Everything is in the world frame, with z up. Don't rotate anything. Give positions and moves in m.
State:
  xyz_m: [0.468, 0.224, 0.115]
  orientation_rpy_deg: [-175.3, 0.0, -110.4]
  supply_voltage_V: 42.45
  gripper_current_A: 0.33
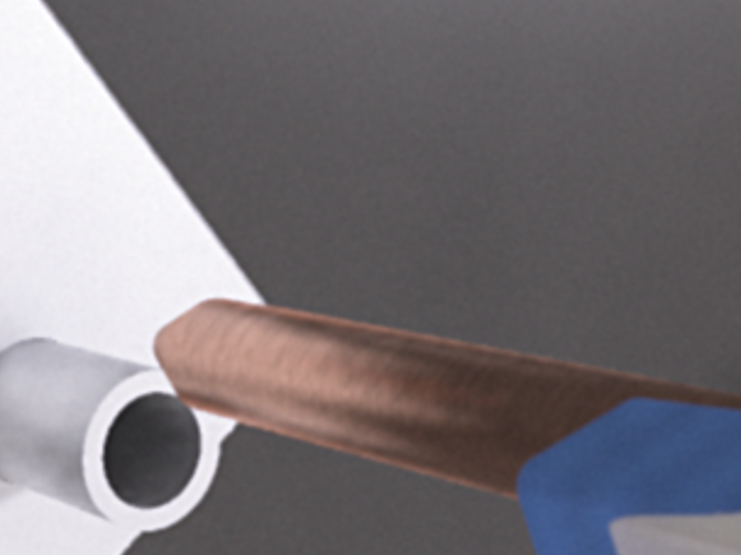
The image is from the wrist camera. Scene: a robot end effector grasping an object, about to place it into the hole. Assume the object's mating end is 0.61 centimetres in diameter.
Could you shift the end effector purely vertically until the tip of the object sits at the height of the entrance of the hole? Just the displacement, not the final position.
[0.000, 0.000, -0.003]
